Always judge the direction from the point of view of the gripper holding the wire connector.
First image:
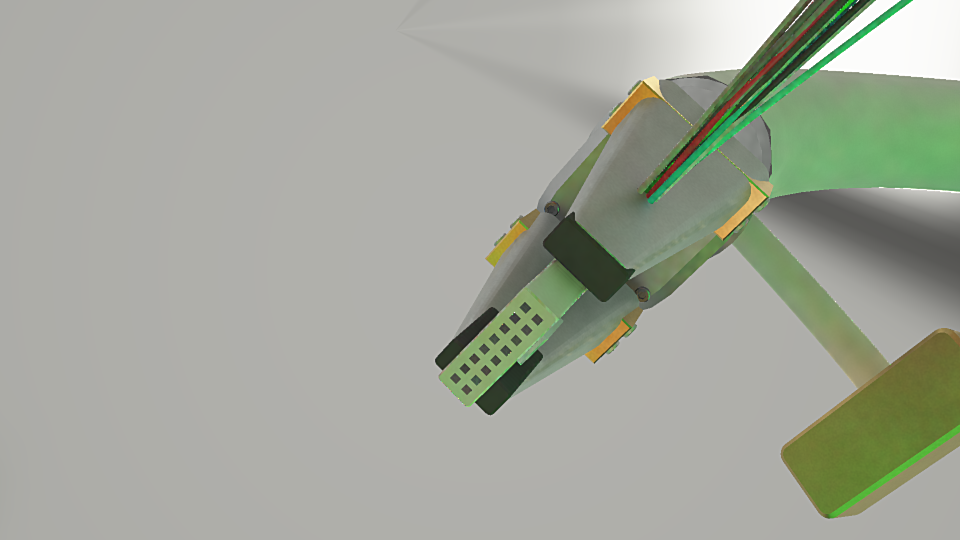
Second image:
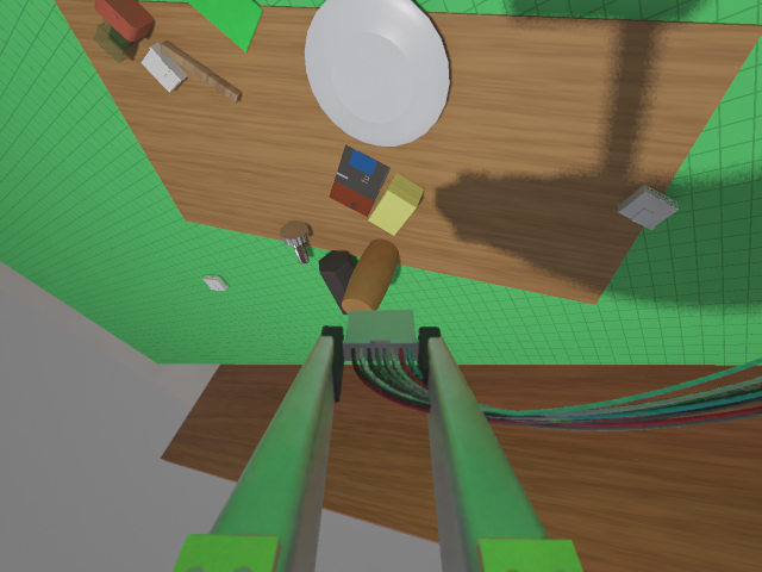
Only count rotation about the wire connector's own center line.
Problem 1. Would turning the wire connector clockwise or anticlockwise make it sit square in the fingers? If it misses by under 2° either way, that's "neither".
neither
